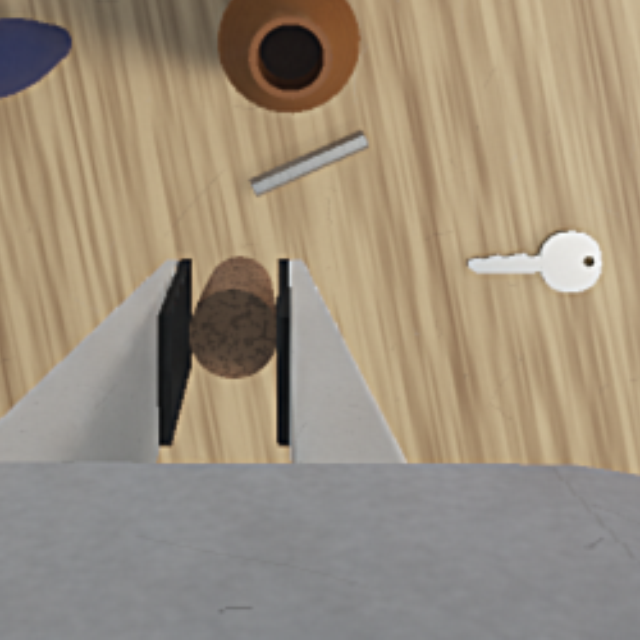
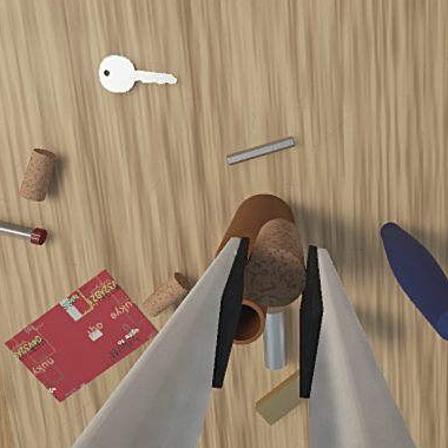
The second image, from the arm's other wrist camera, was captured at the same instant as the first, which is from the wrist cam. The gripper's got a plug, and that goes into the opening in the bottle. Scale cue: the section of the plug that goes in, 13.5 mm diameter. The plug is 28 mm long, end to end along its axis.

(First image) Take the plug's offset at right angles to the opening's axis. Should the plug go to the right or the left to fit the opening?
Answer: It should go to the right.

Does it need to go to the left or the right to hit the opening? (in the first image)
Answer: right

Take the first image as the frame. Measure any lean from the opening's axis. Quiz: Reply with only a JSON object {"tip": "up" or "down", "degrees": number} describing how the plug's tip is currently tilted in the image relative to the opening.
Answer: {"tip": "down", "degrees": 1.7}

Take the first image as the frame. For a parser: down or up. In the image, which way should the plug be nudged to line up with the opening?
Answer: up

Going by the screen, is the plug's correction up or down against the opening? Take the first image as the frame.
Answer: The correction is up on the screen.

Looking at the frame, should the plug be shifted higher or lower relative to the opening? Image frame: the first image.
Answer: Higher
